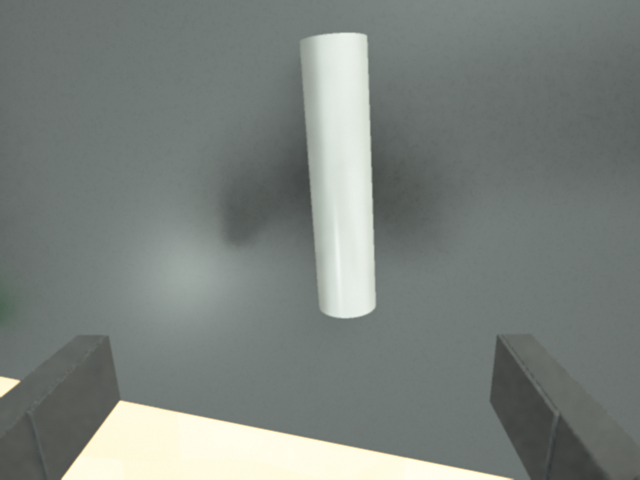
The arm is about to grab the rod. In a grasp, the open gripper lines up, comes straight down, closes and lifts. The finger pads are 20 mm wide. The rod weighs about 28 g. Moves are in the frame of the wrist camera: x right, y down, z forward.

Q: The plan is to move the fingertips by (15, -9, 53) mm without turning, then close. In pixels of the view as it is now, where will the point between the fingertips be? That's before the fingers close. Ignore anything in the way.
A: (346, 302)

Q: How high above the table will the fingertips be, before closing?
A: 7 mm

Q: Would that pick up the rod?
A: Yes.

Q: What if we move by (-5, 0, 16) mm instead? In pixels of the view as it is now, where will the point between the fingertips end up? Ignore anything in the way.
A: (286, 352)
